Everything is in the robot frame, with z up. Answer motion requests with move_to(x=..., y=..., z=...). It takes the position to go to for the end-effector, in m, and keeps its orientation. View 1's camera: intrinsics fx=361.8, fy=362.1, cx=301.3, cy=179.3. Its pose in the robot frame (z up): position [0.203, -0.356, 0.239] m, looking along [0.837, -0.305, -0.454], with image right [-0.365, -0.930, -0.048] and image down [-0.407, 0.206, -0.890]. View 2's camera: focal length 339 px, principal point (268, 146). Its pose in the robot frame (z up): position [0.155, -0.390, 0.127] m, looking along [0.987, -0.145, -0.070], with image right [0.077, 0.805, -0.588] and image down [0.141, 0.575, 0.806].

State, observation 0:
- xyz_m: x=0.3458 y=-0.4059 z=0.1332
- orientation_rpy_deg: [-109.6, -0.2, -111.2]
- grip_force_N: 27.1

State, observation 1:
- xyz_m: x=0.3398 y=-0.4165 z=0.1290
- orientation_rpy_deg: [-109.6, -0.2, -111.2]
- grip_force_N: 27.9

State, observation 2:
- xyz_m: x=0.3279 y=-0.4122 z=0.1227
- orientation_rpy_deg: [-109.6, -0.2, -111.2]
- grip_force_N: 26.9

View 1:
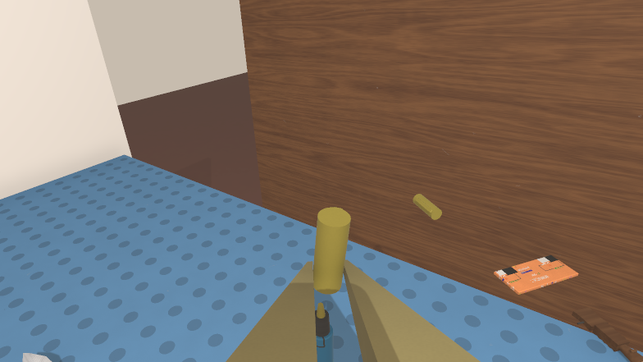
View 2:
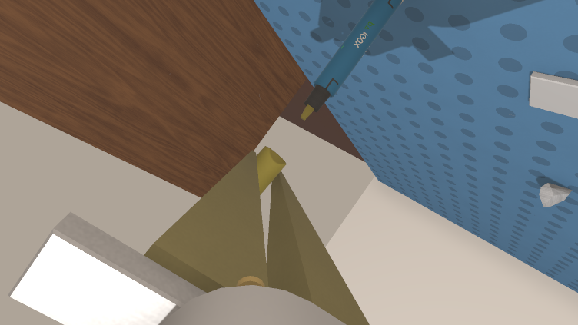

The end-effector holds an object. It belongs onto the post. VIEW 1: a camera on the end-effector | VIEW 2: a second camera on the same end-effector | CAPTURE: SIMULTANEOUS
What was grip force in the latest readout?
26.9 N
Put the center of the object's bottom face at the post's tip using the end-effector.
move_to(x=0.3390, y=-0.4133, z=0.0979)
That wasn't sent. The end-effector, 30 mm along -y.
move_to(x=0.3279, y=-0.4422, z=0.1227)
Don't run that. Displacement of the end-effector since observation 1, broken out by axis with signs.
x=-0.0119 y=0.0043 z=-0.0063
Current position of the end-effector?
x=0.3279 y=-0.4122 z=0.1227
